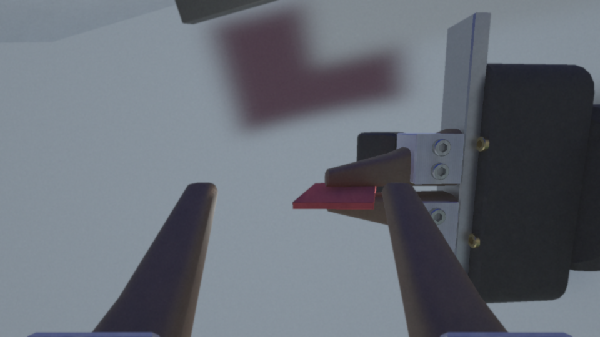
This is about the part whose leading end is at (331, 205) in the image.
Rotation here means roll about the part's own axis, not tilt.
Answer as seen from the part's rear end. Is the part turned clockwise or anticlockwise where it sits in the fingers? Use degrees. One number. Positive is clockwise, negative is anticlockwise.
4.1
